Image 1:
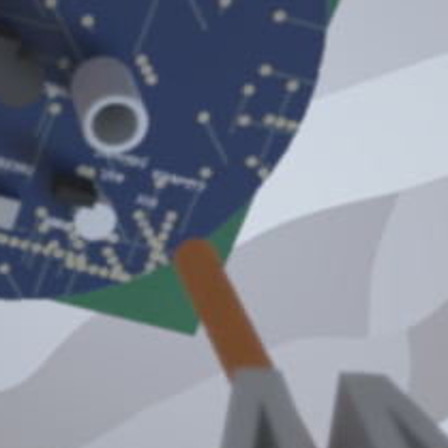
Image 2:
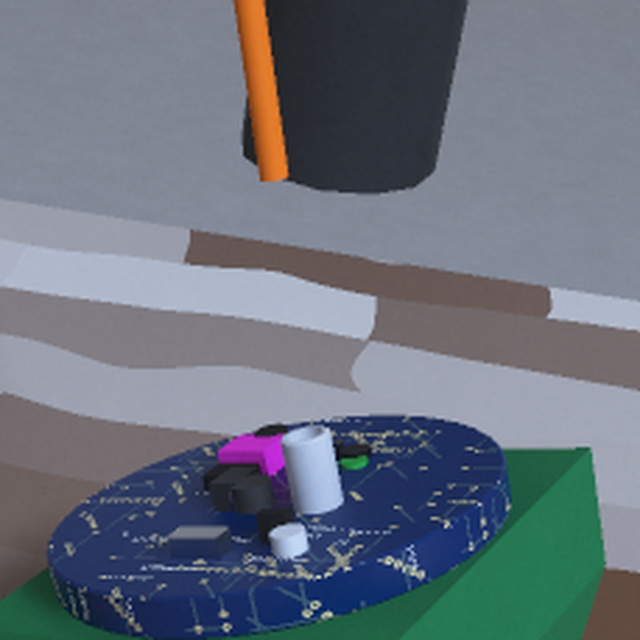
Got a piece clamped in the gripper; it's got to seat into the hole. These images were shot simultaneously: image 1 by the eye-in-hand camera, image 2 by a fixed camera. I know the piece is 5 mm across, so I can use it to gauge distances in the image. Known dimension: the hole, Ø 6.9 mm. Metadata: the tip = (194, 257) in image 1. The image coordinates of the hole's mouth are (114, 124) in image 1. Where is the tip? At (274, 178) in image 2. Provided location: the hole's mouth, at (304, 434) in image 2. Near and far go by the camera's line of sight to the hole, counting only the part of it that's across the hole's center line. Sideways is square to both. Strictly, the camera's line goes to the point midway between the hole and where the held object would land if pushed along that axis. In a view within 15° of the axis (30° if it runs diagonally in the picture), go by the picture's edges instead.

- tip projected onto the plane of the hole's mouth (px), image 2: (322, 425)

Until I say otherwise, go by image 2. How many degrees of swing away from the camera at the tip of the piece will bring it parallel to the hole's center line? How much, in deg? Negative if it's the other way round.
-1
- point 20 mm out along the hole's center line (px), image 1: (136, 187)
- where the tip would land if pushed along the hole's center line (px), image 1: (135, 100)

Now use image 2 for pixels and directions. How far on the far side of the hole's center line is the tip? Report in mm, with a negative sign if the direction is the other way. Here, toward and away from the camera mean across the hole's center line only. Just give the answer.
2.8
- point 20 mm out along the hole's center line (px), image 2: (283, 328)

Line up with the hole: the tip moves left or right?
left

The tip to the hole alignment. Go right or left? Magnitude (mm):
3.6 mm left

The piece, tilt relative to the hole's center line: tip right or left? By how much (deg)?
3 degrees left

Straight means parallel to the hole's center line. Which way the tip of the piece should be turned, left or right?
It should be turned to the right.
